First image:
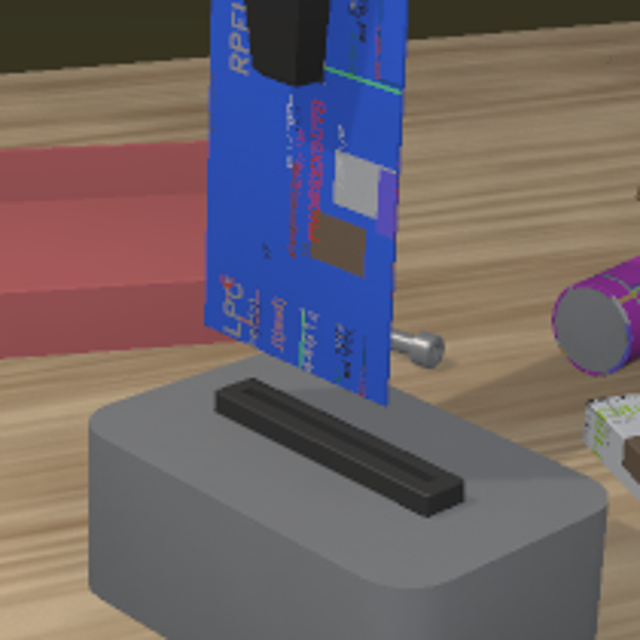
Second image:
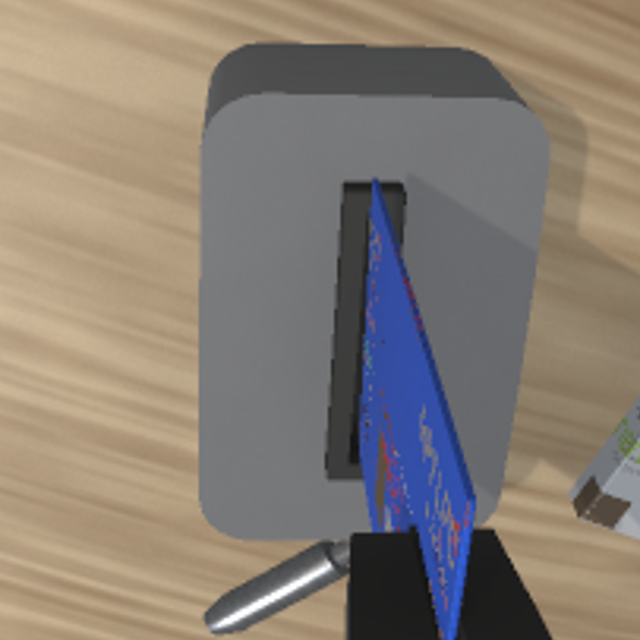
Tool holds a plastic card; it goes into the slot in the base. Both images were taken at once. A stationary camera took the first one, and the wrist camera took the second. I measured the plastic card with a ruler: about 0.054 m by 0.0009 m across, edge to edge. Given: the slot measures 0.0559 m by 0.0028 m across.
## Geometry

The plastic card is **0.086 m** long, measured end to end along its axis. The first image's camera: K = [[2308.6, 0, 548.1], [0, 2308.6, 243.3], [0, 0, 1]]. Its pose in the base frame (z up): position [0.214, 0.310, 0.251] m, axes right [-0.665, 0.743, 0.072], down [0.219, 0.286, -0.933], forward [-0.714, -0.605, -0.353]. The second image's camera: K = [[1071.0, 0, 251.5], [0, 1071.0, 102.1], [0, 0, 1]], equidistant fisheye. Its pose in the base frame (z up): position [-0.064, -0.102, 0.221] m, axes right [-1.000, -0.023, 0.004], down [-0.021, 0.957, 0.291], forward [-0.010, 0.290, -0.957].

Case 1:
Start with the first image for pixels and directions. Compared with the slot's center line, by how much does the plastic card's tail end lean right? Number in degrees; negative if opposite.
0
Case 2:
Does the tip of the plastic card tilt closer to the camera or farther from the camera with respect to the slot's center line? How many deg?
0°
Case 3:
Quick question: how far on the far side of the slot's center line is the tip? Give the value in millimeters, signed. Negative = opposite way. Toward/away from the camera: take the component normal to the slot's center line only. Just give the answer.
7.8
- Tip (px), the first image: (293, 364)
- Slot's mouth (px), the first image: (336, 433)
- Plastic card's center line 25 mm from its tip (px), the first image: (297, 252)
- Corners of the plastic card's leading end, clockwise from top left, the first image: (208, 327), (211, 326), (382, 403), (379, 405)
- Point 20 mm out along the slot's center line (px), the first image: (340, 344)
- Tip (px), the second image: (368, 321)
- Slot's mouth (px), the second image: (364, 347)
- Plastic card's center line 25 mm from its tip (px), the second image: (384, 397)
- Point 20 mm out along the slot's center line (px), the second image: (376, 404)
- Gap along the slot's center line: 11.6 mm
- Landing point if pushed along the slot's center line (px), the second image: (361, 291)
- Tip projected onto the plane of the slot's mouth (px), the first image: (291, 415)
